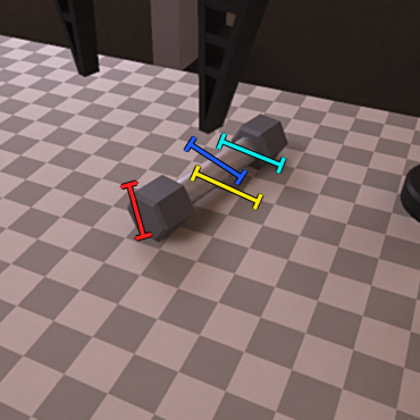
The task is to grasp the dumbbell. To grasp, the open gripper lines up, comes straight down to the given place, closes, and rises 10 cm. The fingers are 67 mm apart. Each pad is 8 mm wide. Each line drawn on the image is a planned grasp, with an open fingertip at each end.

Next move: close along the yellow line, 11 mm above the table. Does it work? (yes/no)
yes
